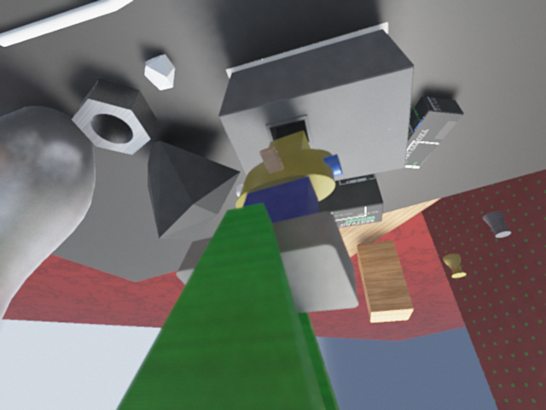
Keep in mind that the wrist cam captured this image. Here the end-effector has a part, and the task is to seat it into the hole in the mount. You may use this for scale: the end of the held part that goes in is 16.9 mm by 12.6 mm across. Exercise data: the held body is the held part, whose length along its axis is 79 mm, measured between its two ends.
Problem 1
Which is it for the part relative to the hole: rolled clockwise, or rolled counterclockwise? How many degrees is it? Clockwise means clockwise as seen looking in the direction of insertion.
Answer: counterclockwise, 9.0 deg

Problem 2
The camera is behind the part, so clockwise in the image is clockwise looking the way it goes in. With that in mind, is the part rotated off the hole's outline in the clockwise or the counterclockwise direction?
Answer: It's rotated off in the counterclockwise direction.

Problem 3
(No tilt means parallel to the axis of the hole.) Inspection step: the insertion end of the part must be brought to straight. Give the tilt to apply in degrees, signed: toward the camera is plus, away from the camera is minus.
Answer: 7.7°

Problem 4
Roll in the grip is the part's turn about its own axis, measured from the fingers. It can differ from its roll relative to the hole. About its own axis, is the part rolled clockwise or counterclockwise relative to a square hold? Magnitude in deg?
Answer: counterclockwise, 9.6 deg

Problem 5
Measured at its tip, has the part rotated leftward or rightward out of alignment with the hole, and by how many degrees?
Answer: Rightward, 6.3°

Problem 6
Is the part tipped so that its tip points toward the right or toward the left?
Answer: Its tip points toward the right.

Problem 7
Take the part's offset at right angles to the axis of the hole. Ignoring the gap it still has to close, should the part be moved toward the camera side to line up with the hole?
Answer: Yes

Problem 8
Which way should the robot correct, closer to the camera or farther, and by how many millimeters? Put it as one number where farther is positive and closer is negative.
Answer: -2.9 mm

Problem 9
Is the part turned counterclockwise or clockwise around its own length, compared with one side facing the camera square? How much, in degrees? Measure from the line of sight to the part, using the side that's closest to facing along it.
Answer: counterclockwise, 30.9 deg

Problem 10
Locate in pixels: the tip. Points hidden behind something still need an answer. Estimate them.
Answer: (291, 146)

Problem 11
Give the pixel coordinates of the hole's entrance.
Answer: (289, 135)

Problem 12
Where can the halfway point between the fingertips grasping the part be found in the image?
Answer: (267, 247)

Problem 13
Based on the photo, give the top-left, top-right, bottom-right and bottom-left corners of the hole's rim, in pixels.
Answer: (268, 127), (304, 119), (309, 142), (275, 149)

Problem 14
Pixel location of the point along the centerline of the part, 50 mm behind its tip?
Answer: (278, 215)

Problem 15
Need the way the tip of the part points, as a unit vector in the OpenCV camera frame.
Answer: [0.15, -0.63, 0.76]

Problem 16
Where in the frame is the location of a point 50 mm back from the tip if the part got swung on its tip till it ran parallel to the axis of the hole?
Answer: (295, 228)

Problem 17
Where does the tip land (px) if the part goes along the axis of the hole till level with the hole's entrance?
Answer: (291, 139)
